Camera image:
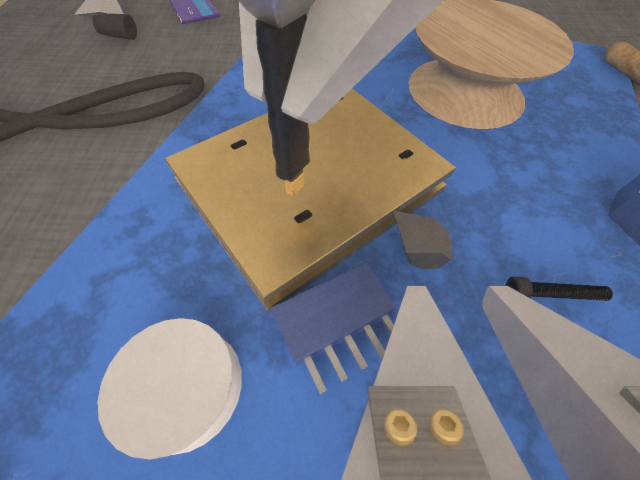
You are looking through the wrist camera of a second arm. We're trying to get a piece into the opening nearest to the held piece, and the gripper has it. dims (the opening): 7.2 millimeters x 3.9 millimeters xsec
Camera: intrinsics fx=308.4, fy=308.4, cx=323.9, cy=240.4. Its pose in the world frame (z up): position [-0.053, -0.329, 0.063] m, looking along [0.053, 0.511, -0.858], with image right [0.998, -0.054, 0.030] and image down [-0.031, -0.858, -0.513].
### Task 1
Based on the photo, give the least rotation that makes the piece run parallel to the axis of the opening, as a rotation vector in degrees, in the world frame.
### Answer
[0, 0, 0]

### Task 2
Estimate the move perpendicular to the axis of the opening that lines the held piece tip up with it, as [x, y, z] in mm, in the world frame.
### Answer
[2.7, -4.5, 0.0]

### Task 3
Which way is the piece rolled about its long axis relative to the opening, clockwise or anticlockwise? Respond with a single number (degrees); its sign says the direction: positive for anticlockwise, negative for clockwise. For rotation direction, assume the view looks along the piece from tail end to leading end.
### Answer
16

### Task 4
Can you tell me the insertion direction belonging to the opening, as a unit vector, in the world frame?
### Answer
[0.00, 0.00, -1.00]

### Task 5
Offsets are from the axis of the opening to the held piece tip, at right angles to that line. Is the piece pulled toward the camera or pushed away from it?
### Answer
pushed

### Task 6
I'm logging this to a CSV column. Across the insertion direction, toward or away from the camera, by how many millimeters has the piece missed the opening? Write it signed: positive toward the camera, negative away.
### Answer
-4.6

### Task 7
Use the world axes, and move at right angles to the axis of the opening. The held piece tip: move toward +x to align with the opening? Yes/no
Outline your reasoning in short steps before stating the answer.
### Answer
Move to the right ≈ 2.5 mm, along [1.00, 0.04, 0.00]
Move away from the viewer ≈ -4.6 mm, along [-0.04, 1.00, 0.00]
x: 2.5 × 1.0 + -4.6 × -0.04 = 2.7 mm
=> yes

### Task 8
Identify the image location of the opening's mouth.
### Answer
(303, 216)

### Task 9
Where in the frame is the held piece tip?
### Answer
(295, 188)

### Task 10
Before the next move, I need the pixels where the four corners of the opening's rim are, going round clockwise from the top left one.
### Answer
(293, 217), (307, 208), (313, 215), (298, 224)

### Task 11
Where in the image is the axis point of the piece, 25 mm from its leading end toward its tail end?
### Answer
(290, 134)

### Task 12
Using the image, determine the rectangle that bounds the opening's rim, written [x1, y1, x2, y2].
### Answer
[293, 208, 313, 224]

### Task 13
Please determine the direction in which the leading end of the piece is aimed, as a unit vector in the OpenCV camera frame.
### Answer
[-0.03, 0.51, 0.86]

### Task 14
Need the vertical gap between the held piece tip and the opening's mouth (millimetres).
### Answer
11.5

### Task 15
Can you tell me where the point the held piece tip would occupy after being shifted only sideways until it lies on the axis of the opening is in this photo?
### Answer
(302, 198)

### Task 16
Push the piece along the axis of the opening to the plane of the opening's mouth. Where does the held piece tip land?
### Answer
(296, 207)
